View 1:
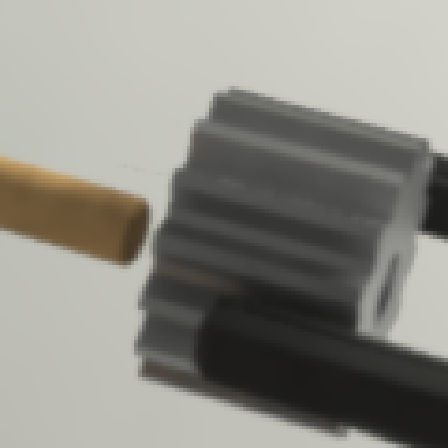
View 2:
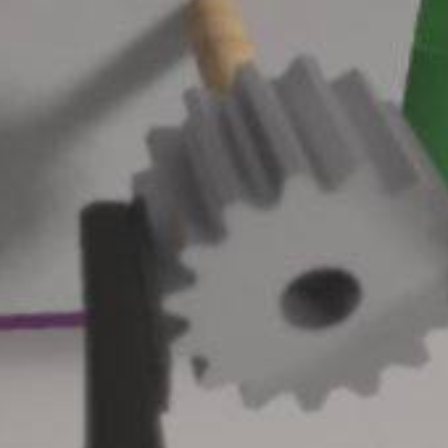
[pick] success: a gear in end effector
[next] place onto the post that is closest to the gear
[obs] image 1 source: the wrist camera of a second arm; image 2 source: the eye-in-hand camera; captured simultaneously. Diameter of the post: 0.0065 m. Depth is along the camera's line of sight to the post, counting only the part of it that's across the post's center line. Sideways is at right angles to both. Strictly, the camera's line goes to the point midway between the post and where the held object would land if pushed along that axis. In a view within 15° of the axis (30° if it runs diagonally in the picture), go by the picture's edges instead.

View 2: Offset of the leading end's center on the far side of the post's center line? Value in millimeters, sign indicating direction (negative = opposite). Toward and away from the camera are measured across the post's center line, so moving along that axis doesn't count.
-1.3

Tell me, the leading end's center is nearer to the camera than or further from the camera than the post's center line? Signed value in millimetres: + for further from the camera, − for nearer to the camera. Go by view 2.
-1.3

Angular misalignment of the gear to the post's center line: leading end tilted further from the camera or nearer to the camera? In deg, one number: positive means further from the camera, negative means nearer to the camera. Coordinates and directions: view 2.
-2

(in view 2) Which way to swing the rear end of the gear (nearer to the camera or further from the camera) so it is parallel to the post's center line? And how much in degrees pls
Nearer, 2°

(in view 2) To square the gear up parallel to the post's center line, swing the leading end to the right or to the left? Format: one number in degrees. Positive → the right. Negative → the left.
2
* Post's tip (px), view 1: (139, 234)
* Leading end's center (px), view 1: (187, 234)
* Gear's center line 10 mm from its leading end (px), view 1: (294, 265)
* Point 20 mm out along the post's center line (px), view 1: (351, 297)
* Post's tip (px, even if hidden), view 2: (260, 163)
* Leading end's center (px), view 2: (269, 177)
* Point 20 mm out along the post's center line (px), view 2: (303, 289)
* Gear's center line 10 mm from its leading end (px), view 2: (295, 239)
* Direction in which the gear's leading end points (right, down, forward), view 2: [-0.06, -0.59, 0.81]
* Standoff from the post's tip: 4.5 mm
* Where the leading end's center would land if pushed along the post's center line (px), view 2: (260, 152)
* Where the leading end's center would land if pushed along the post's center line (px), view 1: (141, 221)

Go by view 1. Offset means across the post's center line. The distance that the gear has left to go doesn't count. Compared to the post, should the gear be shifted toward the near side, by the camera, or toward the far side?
Toward the far side, 0.8 mm.

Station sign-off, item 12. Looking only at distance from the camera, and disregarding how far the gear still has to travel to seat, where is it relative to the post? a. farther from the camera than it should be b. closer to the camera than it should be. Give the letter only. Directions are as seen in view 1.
b
